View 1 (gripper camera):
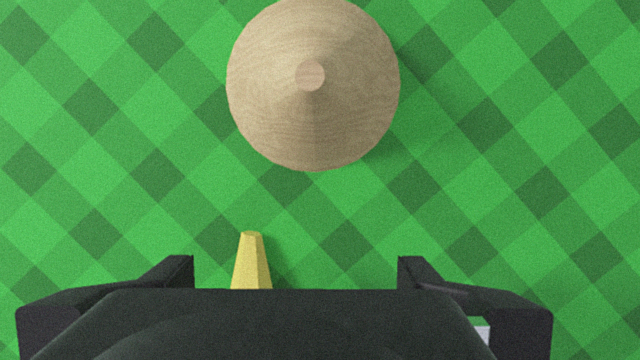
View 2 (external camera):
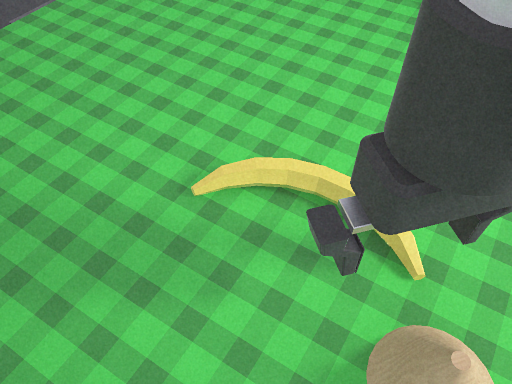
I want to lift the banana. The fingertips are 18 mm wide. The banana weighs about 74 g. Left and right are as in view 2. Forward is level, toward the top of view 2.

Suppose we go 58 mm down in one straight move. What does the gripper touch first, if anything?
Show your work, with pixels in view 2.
Path of the gripper's tip: (404, 246) to (383, 288)
Height above the table: 51 mm to -8 mm
After 51 mm, a finger hits the table at (342, 307).
Answer: The table
